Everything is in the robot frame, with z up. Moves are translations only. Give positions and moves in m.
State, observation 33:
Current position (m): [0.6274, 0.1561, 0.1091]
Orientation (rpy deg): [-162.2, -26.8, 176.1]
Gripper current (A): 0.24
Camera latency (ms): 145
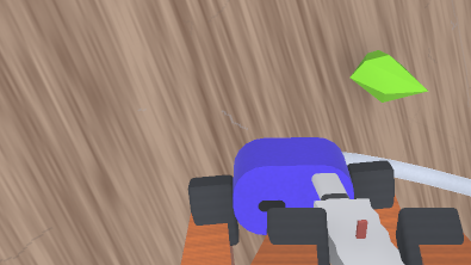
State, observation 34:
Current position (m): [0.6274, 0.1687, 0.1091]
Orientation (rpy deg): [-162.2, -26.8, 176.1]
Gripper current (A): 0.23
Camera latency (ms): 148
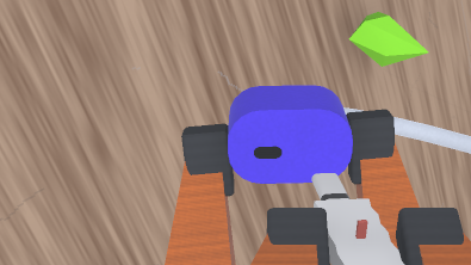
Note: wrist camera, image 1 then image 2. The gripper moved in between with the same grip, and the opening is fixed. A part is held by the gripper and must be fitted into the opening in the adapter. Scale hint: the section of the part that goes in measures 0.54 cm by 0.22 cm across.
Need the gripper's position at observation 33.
[0.6274, 0.1561, 0.1091]
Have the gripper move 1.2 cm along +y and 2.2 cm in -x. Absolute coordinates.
[0.6054, 0.1807, 0.1091]
